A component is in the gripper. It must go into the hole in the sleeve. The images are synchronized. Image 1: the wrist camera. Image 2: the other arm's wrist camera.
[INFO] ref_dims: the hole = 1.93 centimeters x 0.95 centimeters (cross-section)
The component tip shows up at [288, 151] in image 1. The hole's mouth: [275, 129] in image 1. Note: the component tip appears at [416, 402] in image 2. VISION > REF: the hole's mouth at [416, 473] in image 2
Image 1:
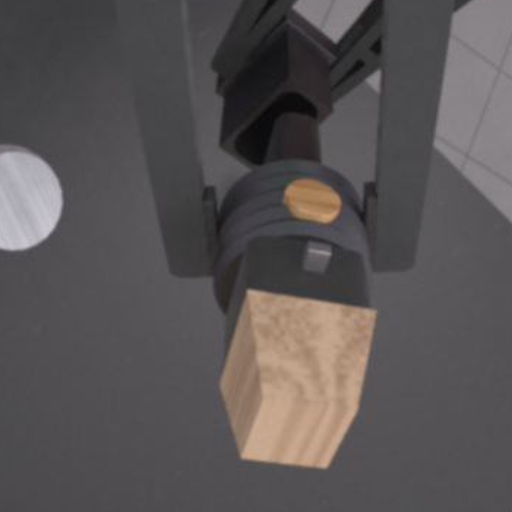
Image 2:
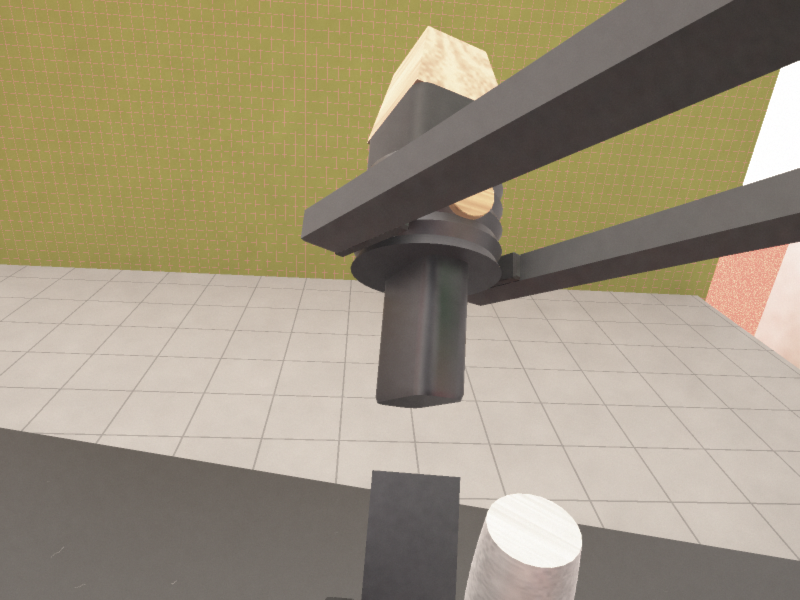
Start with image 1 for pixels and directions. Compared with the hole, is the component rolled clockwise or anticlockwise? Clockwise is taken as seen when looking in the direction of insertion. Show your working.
Across its leading end, its midline runs from [268, 147] to [308, 155]
Matched to the hole, that would run from [273, 140] to [304, 162]
So it's rolled about 28° anticlockwise
Answer: Anticlockwise
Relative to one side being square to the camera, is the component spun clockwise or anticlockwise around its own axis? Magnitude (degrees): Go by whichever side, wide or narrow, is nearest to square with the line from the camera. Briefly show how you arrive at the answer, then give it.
Across its leading end, its midline runs from [268, 147] to [308, 155]
Square to the camera, that would run from [268, 151] to [309, 150]
So it's rolled about 15° clockwise
Answer: Clockwise, 15 degrees
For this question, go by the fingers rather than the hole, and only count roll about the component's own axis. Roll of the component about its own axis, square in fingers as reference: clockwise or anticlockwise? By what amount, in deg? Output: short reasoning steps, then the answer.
Across its leading end, its midline runs from [268, 147] to [308, 155]
Square in the fingers, that would run from [268, 151] to [309, 150]
So it's rolled about 15° clockwise
Answer: Clockwise, 15 degrees
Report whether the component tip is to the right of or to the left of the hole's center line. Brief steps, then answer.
Leading end at [288, 151], hole at [275, 129]
Gap along the axis ≈ 10.5 mm
Pushed straight in, it lands at [288, 121]
Its miss has a component of 12.9 px to the right
Scale that way ≈ 4.98 px/mm
Offset = 12.9 / 4.98 = 2.6 mm
Answer: Right
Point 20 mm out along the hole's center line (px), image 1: [275, 190]
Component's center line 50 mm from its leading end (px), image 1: [294, 354]
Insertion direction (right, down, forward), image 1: [-0.03, -0.66, 0.75]
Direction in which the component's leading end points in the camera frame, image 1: [-0.03, -0.66, 0.75]
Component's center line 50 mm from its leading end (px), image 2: [434, 126]
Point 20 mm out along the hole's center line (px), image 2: [424, 347]
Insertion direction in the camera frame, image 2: [-0.08, 0.95, -0.30]
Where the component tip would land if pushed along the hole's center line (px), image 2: [412, 473]
